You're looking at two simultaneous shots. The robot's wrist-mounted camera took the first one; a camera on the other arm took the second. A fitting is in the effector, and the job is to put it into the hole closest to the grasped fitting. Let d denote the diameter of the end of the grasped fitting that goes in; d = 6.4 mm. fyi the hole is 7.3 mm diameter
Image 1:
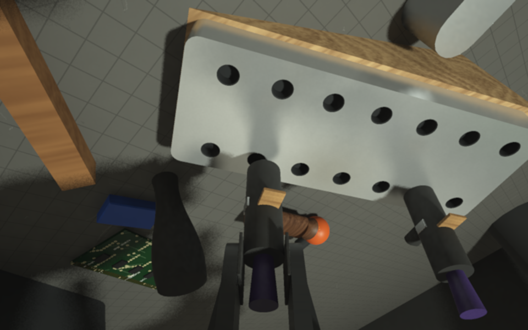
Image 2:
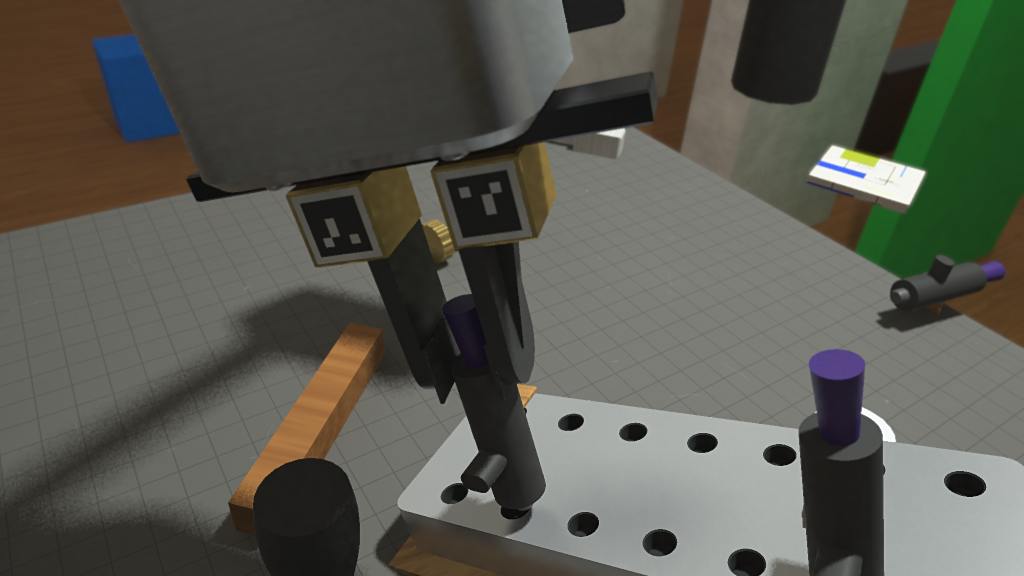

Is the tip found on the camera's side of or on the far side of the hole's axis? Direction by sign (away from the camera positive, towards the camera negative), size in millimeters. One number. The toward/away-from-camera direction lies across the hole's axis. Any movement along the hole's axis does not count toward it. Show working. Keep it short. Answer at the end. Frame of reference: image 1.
Image 1: tip at [263, 164], hole at [256, 160]
Image 2: tip at [524, 502], hole at [515, 507]
Let g be the gap along the axis, d the offset away from image 1's camera, and s the offset to the right in image 1
s ≈ 3.1 mm
In image 1 it looks 1.6 mm out along the axis: 0.67 g + 0.75 d - 0.01 s = 1.6
In image 2 it looks 0.4 mm out along the axis: 0.73 g - 0.61 d - 0.31 s = 0.4
Solving: g = 2.1 mm, d = 0.3 mm
Answer: 0.3
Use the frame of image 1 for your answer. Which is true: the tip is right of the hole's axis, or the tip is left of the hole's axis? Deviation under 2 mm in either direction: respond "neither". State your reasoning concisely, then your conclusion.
Tip at [263, 164], hole at [256, 160]
Gap along the axis ≈ 2.1 mm
Pushed straight in, it lands at [263, 160]
Its miss has a component of 7.2 px right
Scale that way ≈ 2.34 px/mm
Offset = 7.2 / 2.34 = 3.1 mm
Answer: right
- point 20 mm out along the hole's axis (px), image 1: [255, 195]
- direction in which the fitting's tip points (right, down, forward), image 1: [0.00, -0.68, 0.74]
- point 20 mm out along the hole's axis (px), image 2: [496, 449]
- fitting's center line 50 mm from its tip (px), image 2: [473, 343]
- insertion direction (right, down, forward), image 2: [0.24, 0.86, 0.44]
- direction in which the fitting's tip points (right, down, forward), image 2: [0.24, 0.86, 0.44]
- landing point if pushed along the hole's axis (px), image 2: [526, 508]
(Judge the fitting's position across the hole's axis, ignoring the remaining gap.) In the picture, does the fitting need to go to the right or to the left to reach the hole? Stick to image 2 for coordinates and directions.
It needs to go to the left.
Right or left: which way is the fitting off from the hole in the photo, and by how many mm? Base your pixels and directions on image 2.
Right, 2.6 mm
